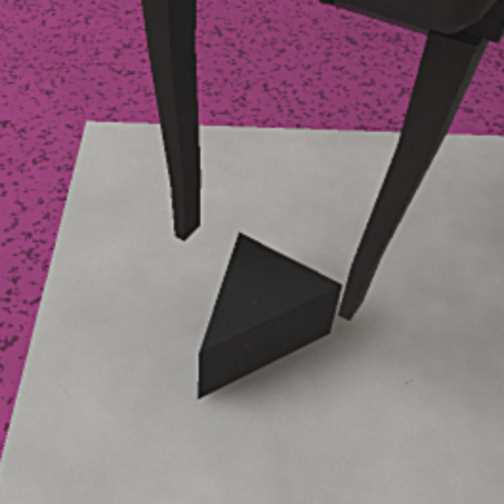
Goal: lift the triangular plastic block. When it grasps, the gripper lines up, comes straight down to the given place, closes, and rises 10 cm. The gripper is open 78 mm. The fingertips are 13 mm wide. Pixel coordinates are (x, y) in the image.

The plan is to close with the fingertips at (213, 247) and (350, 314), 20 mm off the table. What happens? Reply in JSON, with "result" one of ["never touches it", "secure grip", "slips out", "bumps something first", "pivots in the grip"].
{"result": "secure grip"}
